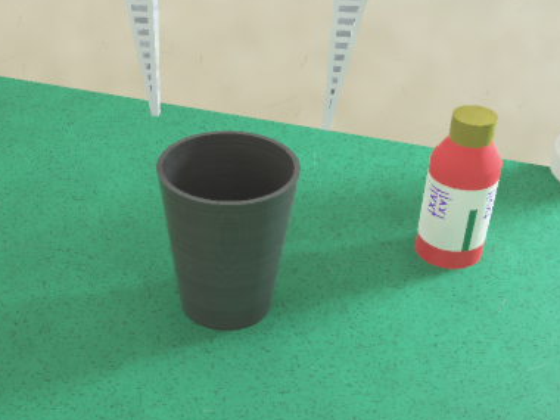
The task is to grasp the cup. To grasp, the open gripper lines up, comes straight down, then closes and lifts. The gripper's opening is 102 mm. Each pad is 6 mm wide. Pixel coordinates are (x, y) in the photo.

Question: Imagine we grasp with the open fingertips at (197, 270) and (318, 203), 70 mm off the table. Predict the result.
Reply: It slips out as the fingers close.
